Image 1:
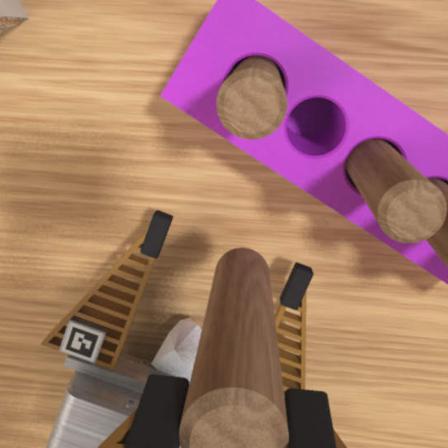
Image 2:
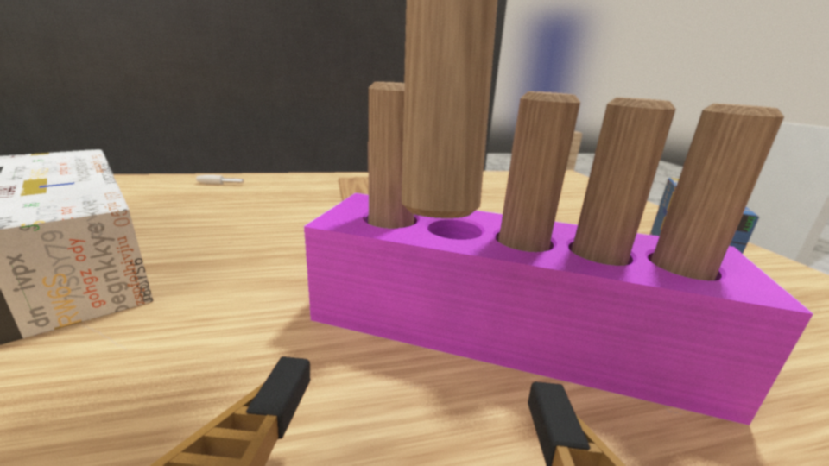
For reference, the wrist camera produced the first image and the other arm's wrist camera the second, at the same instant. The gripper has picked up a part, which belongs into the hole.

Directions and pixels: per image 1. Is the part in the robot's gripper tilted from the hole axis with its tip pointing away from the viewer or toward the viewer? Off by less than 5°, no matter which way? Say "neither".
away
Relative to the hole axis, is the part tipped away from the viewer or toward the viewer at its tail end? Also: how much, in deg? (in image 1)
toward, 8°
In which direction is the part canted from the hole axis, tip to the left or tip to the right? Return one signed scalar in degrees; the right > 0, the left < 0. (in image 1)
-3
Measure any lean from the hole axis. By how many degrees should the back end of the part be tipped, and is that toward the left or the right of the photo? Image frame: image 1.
3°, toward the left.
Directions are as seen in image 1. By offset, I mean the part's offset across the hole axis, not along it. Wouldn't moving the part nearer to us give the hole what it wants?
Yes
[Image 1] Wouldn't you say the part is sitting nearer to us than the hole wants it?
No
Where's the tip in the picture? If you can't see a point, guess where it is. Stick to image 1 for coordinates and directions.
[242, 272]
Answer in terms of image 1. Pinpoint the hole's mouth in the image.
[316, 127]
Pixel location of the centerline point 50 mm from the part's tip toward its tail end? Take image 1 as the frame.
[238, 336]
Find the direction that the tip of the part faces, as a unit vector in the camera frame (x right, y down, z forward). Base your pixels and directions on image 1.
[0.04, -0.17, 0.98]
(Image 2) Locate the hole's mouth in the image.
[454, 227]
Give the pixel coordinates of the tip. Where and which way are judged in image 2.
[440, 211]
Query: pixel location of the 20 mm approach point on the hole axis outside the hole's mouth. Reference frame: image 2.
[460, 177]
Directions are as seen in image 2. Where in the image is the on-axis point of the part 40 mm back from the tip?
[450, 23]
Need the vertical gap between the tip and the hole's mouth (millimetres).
24.7 mm
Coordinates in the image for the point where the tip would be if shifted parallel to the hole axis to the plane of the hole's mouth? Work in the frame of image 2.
[432, 300]
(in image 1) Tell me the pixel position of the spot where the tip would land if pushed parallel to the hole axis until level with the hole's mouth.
[245, 243]
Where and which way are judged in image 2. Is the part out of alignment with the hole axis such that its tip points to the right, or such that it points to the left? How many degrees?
right, 2°
